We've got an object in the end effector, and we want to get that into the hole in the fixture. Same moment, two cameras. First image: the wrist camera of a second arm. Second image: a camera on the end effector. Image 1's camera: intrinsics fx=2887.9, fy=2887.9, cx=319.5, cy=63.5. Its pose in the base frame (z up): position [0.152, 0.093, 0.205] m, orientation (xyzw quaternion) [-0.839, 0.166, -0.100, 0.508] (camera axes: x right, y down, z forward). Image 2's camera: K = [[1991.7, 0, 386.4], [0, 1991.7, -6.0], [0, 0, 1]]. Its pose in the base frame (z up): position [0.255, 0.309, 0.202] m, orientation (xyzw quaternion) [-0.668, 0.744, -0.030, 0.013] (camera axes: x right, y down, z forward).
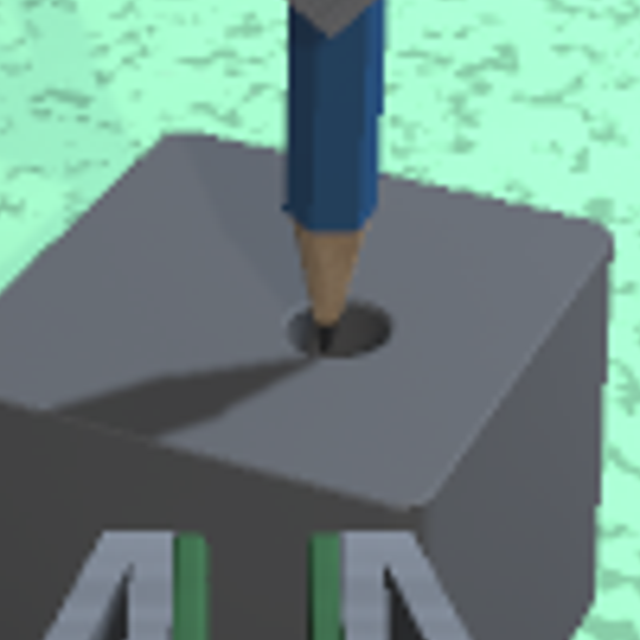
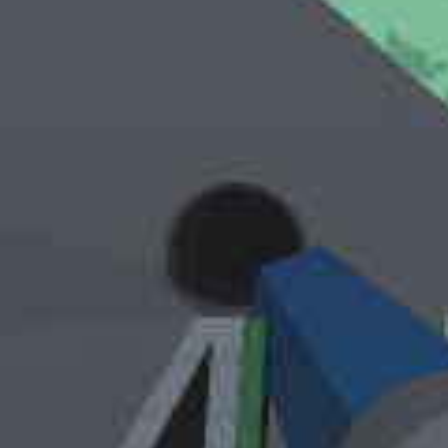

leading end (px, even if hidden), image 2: (294, 292)
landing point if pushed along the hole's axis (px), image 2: (295, 291)
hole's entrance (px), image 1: (337, 326)
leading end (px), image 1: (325, 349)

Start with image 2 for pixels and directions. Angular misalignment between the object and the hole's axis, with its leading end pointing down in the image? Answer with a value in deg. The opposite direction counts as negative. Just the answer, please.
0.5

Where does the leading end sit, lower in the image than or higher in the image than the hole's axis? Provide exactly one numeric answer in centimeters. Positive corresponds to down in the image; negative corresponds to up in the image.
0.26

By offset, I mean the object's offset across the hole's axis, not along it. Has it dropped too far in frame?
Yes

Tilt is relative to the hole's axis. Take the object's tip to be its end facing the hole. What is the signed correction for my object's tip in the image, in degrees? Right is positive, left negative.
4.8°
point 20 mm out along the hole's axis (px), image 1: (337, 152)
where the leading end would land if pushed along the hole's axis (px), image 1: (325, 355)
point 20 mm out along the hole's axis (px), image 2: (218, 277)
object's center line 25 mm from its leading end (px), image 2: (318, 322)
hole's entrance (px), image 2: (234, 257)

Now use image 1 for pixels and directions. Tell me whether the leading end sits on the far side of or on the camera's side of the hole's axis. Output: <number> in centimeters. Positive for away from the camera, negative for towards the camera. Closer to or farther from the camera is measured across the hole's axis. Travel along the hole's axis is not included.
-0.52

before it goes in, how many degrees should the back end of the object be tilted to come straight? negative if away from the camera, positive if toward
-4.5°

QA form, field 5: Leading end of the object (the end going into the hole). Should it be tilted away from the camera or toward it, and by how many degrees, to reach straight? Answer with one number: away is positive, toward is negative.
-4.5°
